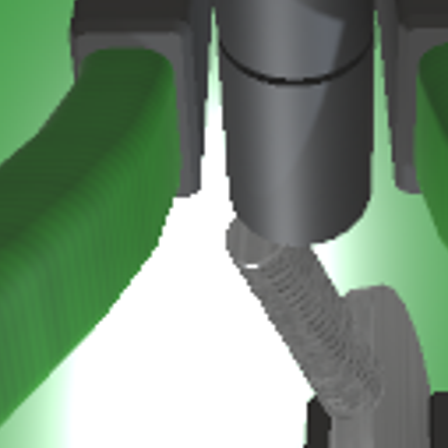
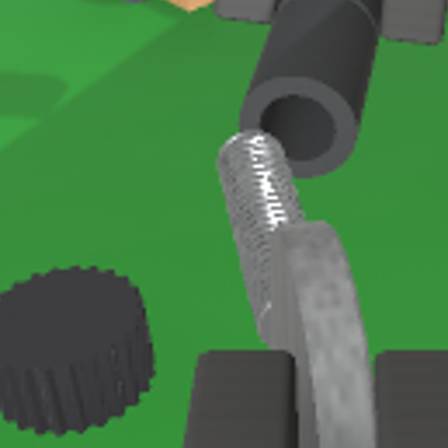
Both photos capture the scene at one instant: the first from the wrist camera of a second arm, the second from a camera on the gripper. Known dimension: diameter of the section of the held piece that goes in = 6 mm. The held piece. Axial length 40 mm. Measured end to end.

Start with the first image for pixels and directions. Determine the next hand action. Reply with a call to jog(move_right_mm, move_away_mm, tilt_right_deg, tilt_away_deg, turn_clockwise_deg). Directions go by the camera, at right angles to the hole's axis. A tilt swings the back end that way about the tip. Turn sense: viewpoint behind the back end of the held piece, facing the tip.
jog(3.3, -0.1, -20, 2, 0)
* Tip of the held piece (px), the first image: (258, 230)
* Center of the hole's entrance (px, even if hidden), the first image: (299, 182)
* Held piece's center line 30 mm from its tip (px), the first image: (384, 438)
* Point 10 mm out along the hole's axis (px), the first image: (302, 264)
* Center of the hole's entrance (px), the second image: (297, 128)
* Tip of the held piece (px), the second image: (250, 157)
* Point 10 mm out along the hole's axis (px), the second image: (278, 193)
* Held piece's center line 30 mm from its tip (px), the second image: (317, 400)
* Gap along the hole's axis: 5.5 mm
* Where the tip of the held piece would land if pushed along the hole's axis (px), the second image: (261, 123)
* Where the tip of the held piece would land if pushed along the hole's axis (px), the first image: (255, 183)
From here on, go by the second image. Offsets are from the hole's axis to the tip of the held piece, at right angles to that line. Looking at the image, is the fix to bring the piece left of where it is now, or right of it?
The fix is to bring it right.
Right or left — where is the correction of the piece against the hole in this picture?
Right
